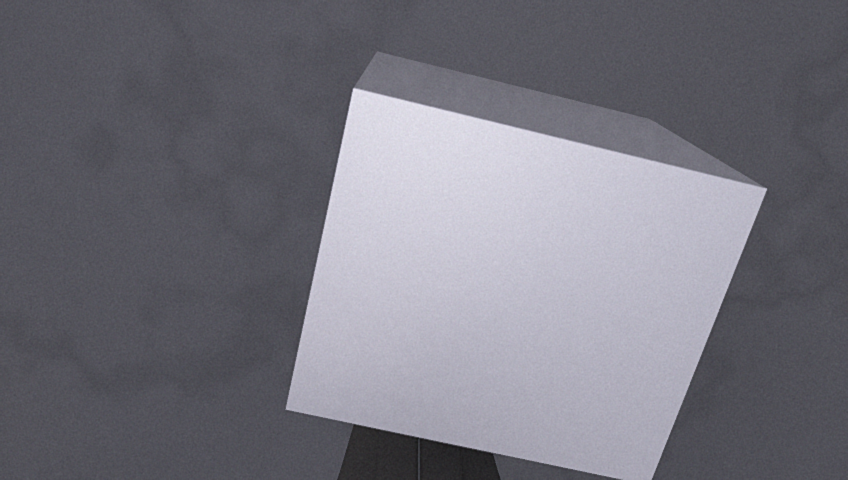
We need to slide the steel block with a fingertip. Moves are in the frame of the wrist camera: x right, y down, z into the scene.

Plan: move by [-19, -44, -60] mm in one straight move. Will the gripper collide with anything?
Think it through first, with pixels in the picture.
Path of the gripper's tip: [419, 432] to [261, 195]
Height above the table: 6 mm to 48 mm
After 24 mm, a finger hits the steel block at [423, 339].
Answer: Yes

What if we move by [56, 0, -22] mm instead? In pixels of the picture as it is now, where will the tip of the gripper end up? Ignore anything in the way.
[739, 463]

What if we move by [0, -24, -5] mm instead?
[419, 315]
